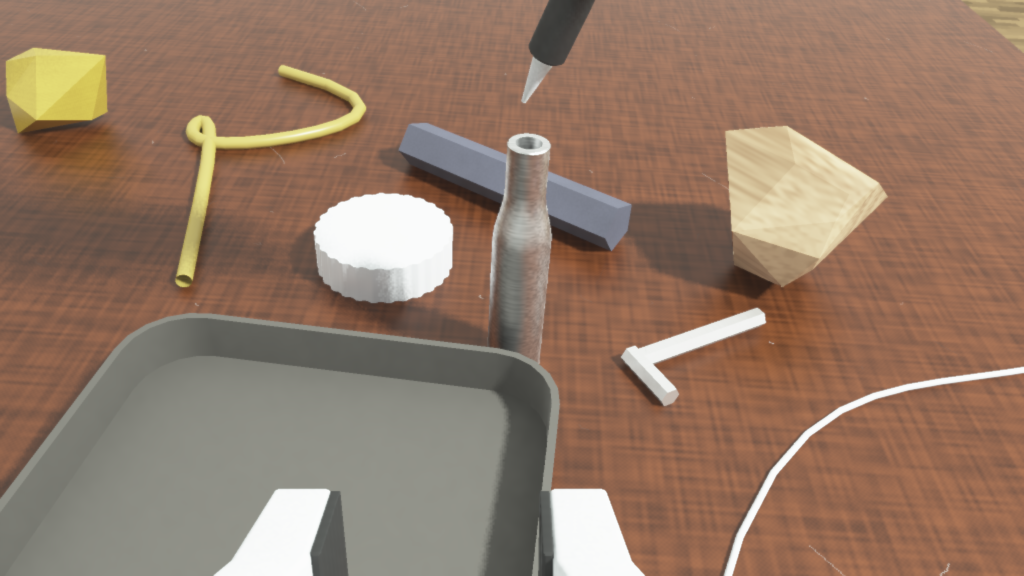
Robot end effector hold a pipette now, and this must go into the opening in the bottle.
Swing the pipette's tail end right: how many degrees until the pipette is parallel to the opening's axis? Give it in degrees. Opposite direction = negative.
-19
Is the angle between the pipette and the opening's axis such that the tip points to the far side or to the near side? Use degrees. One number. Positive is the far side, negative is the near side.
5
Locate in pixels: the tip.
(523,101)
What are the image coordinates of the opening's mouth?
(529,143)
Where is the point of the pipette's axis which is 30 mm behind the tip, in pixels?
(567,9)
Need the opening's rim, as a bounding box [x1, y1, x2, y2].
[515, 136, 542, 149]
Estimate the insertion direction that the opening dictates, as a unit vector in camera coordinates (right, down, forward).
[-0.05, 0.79, 0.61]
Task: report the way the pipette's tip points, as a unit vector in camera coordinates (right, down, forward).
[-0.38, 0.67, 0.64]
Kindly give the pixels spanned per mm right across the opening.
3.4
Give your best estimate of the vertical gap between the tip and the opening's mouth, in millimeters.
13.6 mm
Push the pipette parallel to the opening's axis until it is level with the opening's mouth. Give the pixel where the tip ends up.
(520,144)
